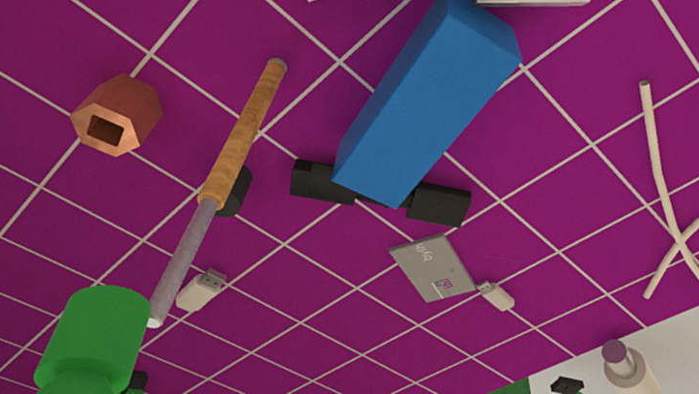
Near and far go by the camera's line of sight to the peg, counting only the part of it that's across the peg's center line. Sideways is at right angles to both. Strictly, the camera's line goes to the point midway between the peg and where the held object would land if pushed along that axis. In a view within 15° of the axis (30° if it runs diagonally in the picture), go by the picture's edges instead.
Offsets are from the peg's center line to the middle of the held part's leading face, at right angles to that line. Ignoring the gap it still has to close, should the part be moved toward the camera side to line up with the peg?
No
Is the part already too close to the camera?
Yes
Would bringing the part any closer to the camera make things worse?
Yes
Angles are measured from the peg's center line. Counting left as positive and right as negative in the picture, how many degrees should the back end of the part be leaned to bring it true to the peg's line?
7.9°
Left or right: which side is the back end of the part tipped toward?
Right
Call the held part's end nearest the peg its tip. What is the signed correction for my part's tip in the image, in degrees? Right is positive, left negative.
7.9°
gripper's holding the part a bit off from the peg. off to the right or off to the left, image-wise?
to the left
